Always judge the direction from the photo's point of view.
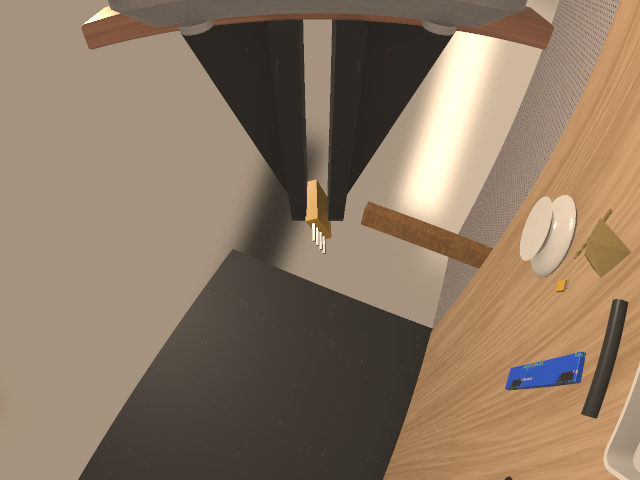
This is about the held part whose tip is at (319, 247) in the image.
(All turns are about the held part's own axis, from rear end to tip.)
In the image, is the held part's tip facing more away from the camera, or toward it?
toward
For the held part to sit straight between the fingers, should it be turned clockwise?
yes
